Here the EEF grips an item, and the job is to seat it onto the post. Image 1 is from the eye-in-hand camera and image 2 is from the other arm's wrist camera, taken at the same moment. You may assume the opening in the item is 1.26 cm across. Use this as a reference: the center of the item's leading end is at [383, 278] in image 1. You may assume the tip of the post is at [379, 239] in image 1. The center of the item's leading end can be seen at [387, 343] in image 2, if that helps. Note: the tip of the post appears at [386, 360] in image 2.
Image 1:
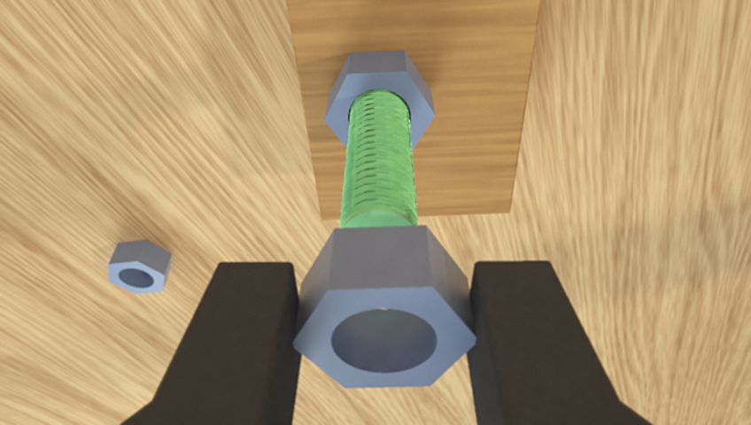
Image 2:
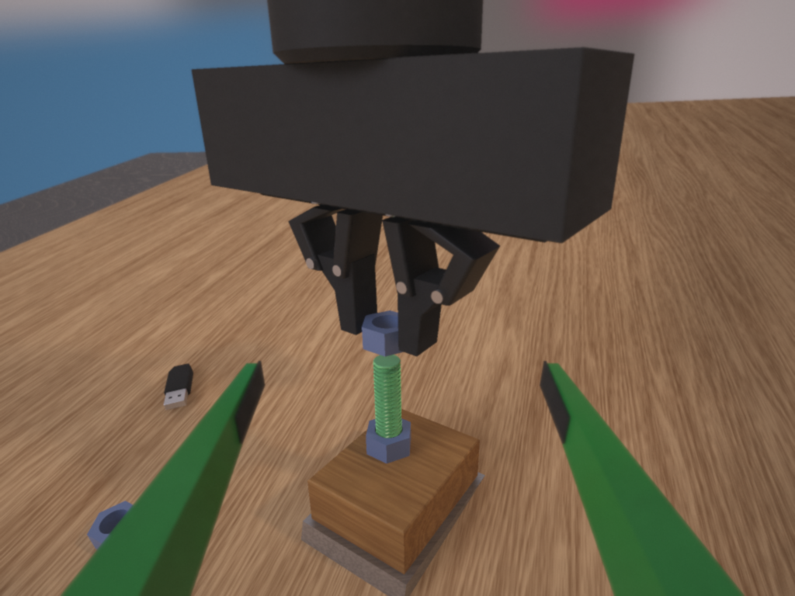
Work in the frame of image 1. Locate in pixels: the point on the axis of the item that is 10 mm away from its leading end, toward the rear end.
[384, 341]
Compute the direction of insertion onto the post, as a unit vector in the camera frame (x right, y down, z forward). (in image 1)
[0.01, -0.64, 0.77]
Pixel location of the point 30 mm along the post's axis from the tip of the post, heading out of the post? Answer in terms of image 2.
[384, 294]
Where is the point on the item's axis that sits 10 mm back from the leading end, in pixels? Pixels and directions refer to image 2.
[387, 322]
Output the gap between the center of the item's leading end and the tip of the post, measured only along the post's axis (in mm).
8 mm
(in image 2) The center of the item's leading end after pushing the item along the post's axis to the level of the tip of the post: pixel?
[388, 360]
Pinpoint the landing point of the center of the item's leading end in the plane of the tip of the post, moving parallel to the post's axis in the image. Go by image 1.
[383, 238]
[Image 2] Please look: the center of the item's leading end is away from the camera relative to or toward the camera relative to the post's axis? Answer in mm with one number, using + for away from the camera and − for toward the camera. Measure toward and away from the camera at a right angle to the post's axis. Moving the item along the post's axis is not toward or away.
0
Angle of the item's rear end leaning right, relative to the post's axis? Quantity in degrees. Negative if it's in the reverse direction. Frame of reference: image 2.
0
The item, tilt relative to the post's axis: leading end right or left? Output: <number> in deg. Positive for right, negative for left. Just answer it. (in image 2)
0
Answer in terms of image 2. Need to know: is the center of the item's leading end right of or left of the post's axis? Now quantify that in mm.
Right, 1 mm
